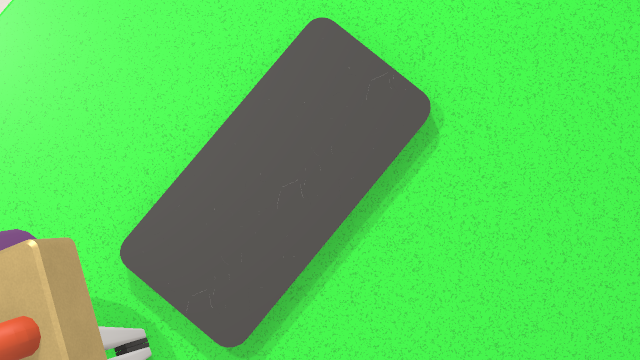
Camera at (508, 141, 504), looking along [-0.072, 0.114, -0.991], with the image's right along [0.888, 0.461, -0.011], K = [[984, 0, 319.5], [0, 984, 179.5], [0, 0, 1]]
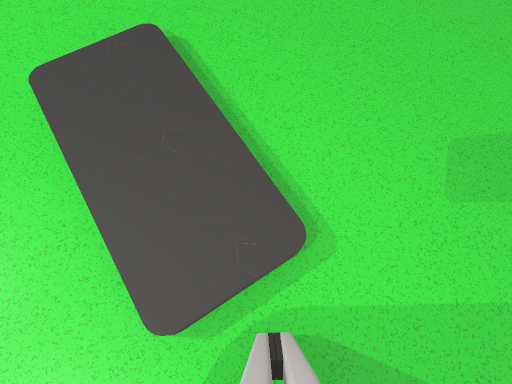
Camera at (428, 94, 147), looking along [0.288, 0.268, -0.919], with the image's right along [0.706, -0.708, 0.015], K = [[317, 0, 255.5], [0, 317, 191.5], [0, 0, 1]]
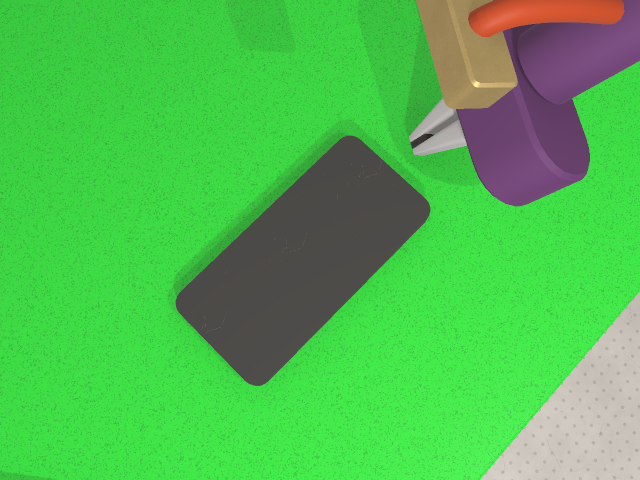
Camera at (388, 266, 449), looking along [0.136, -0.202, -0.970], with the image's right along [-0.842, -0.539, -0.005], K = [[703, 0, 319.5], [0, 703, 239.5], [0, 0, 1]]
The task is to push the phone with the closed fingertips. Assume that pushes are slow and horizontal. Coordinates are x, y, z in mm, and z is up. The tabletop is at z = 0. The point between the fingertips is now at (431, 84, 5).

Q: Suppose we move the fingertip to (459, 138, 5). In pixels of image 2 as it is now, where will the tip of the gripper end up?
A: (231, 208)

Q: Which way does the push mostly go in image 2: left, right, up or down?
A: up

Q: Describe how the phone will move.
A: It slides, and turns counterclockwise by about 5° (seen from above).
